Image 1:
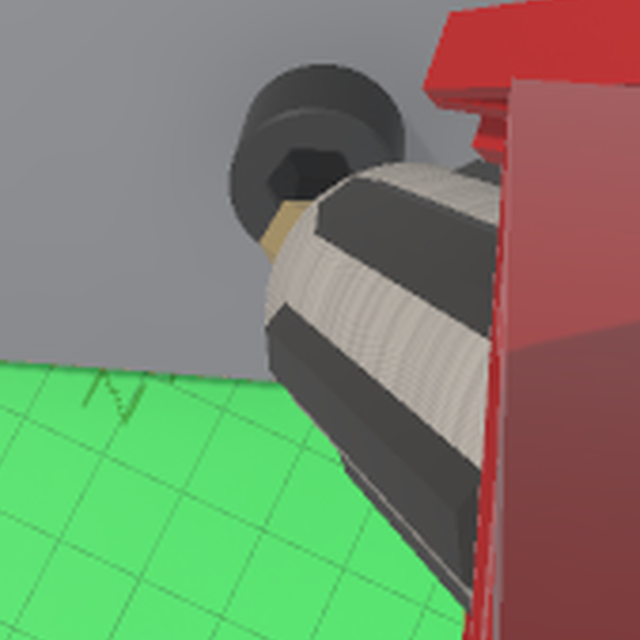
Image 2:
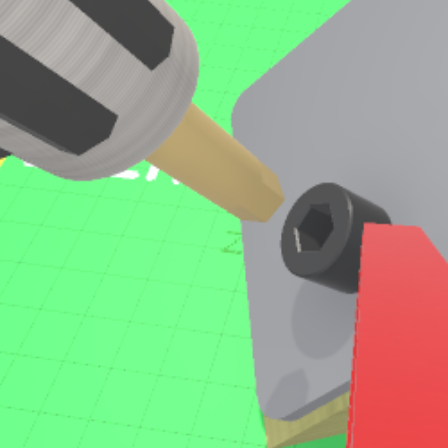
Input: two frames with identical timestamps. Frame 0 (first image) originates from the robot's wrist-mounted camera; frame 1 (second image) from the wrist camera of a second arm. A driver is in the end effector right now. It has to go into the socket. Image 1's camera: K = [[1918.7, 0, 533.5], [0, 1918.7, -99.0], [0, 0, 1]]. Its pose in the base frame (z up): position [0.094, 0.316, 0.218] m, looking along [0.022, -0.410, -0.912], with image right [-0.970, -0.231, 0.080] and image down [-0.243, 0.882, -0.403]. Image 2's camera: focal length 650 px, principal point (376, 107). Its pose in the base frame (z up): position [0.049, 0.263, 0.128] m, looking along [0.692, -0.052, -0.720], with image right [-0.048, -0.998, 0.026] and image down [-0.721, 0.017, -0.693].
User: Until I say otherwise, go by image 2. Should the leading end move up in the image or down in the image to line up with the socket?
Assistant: Down
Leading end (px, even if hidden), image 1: (306, 241)
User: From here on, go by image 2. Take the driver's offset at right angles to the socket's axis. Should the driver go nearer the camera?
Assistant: No
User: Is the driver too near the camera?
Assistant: Yes
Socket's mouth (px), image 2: (313, 227)
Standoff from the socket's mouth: 14 mm
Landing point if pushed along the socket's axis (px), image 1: (319, 175)
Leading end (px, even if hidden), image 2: (260, 198)
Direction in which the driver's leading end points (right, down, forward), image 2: [0.24, 0.41, 0.88]
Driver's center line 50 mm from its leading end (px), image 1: (443, 329)
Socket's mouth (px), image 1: (314, 188)
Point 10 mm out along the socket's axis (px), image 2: (271, 209)
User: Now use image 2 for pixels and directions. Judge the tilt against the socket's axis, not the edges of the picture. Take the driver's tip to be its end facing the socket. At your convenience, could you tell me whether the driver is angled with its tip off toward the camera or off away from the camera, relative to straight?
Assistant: Away
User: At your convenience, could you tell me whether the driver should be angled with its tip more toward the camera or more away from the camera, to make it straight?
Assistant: Toward
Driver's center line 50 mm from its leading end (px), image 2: (41, 36)
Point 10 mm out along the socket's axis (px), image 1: (304, 236)
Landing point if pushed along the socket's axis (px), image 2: (320, 225)
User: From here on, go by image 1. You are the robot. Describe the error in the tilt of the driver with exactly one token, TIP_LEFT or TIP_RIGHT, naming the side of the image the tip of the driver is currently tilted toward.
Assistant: TIP_LEFT
